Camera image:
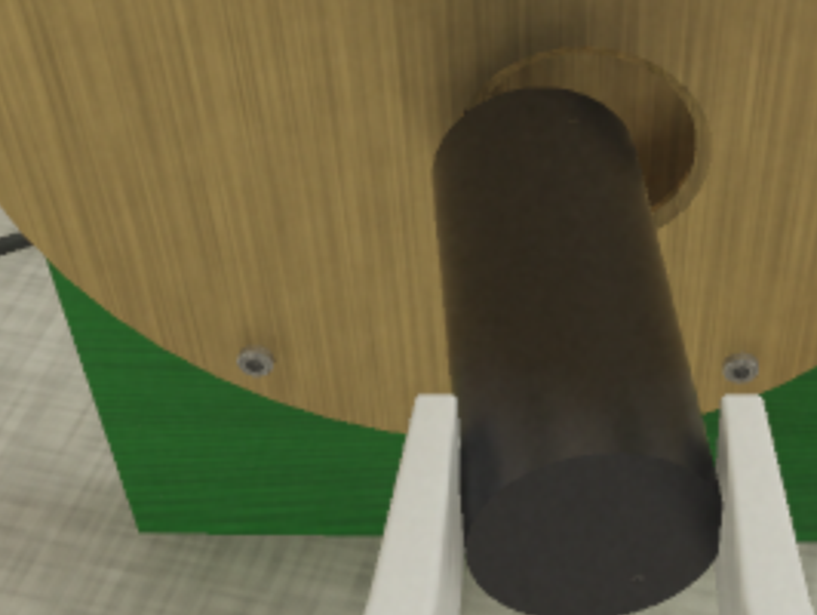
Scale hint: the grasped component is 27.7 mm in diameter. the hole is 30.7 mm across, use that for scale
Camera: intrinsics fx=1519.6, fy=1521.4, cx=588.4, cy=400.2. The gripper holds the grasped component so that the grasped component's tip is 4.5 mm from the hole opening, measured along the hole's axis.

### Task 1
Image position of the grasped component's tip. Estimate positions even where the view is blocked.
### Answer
[535, 174]
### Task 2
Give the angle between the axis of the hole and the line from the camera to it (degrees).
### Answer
39°
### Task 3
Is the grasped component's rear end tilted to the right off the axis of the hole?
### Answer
yes
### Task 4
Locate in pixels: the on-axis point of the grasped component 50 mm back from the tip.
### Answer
[581, 450]
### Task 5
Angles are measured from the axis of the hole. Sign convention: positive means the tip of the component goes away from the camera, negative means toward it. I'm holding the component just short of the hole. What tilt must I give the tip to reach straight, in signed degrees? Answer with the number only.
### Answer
-3
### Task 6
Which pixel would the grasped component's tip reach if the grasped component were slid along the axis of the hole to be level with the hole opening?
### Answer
[536, 152]
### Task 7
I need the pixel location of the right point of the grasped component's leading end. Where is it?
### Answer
[637, 169]
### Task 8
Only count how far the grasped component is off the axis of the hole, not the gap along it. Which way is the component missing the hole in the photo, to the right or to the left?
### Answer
It's missing it to the left.
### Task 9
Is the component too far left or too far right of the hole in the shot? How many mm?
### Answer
Left, 6 mm
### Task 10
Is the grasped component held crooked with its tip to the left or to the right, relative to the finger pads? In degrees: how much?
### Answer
left, 7°
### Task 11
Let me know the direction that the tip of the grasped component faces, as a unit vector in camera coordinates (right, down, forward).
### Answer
[-0.13, -0.71, 0.69]
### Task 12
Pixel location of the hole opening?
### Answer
[583, 153]
